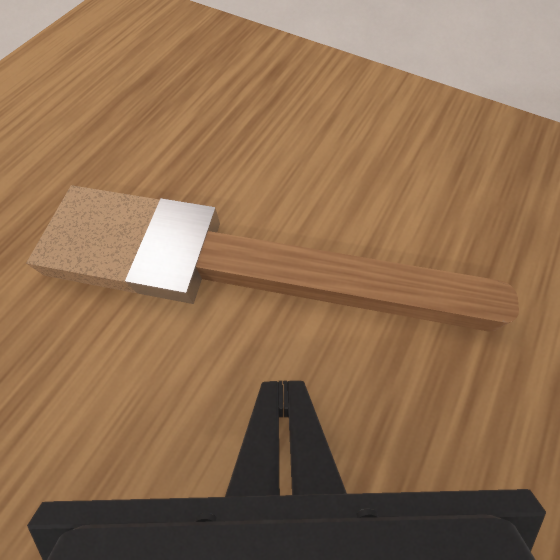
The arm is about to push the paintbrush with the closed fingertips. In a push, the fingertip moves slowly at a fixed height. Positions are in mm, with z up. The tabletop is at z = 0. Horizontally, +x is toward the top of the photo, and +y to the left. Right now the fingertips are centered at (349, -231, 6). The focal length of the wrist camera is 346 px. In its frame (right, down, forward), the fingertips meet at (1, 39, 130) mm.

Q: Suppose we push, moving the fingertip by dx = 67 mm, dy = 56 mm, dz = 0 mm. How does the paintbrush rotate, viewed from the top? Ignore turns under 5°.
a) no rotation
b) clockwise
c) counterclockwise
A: b

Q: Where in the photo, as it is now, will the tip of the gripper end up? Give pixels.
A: (161, 233)

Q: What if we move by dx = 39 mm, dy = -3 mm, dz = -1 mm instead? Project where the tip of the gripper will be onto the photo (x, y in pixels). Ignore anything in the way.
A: (290, 291)

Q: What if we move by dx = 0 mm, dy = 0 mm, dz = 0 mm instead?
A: (283, 384)
